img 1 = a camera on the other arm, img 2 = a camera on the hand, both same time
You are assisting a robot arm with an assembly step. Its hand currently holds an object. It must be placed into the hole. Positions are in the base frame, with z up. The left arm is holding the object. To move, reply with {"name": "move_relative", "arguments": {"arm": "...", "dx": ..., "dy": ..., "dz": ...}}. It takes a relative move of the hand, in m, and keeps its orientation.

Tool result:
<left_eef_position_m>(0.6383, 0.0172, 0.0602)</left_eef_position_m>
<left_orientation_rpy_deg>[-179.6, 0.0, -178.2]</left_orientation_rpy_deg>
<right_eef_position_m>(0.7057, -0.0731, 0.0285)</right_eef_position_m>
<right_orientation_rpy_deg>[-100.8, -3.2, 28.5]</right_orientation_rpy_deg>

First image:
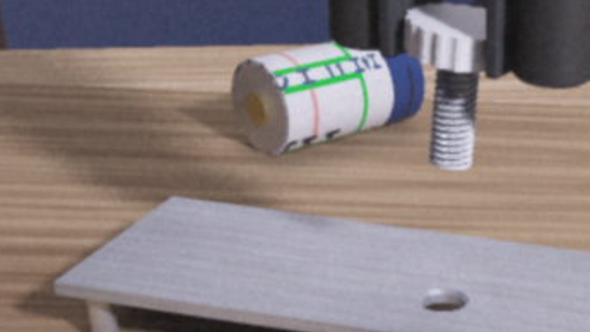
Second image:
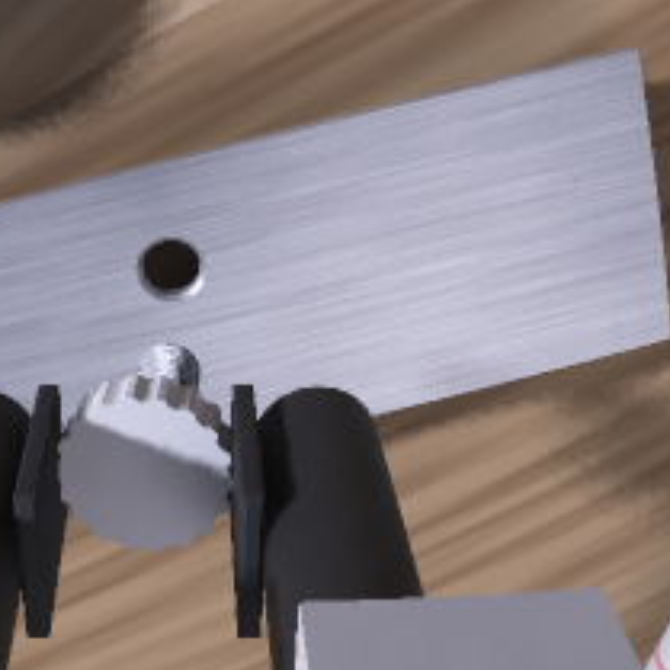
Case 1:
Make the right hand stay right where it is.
{"name": "move_relative", "arguments": {"arm": "right", "dx": 0.0000, "dy": 0.0000, "dz": 0.0000}}
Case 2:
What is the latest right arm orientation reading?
[-100.8, -3.2, 28.5]
